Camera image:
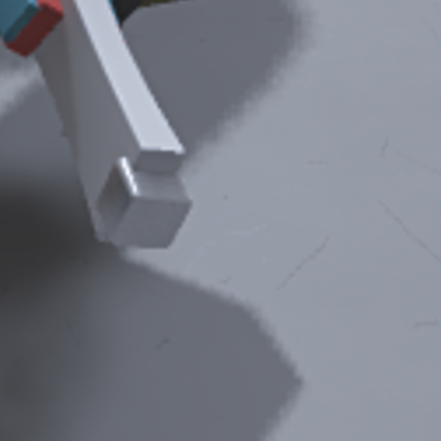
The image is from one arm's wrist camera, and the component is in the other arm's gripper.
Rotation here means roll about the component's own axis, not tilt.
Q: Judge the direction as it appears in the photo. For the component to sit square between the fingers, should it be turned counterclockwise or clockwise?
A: clockwise
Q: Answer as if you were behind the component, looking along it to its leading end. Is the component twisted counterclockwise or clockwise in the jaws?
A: clockwise
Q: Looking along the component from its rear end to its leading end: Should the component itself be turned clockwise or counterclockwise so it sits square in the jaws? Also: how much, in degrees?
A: counterclockwise, 20°
